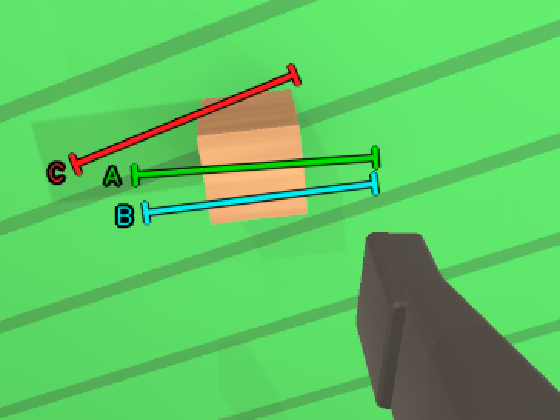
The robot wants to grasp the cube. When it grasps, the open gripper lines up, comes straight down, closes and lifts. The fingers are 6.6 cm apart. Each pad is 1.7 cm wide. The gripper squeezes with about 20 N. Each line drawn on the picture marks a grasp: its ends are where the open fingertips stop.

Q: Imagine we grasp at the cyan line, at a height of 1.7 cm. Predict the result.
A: It's held firmly, and lifts cleanly.
